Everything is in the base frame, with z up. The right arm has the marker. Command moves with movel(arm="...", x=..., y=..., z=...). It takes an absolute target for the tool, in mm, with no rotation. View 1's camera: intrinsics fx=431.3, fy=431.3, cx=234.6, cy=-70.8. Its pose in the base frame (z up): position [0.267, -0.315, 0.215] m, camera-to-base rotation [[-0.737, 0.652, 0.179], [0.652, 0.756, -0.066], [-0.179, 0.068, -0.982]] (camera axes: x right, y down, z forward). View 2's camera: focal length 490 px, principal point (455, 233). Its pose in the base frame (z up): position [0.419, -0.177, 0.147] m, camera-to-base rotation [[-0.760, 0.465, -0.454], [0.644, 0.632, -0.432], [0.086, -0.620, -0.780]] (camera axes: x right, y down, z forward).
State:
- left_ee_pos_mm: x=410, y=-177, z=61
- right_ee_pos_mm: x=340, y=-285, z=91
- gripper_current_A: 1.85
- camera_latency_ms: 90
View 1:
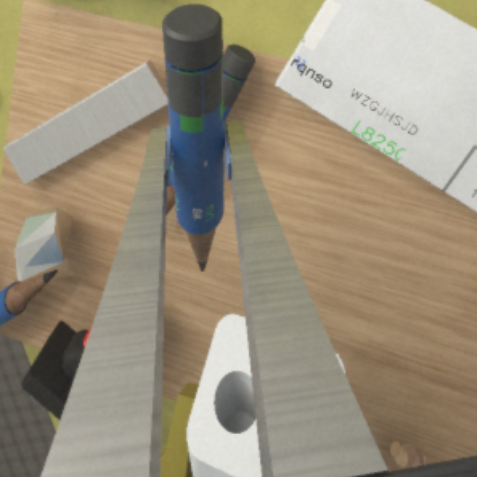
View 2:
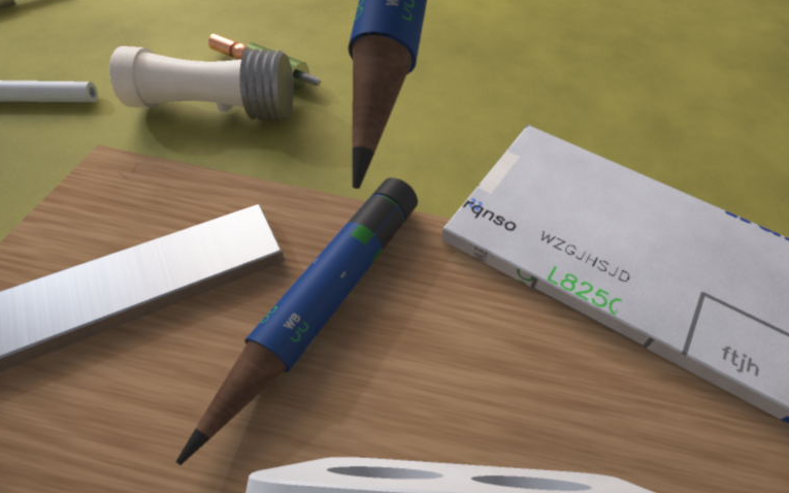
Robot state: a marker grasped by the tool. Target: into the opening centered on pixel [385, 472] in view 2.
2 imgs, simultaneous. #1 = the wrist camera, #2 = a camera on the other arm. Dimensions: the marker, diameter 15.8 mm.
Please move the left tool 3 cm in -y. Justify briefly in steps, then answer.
Now at x=410, y=-177, z=61
Move by x=0, y=-30, z=0
x: 410 + 0 = 410
y: -177 - 30 = -207
z: 61 + 0 = 61
Answer: movel(arm="left", x=410, y=-207, z=61)
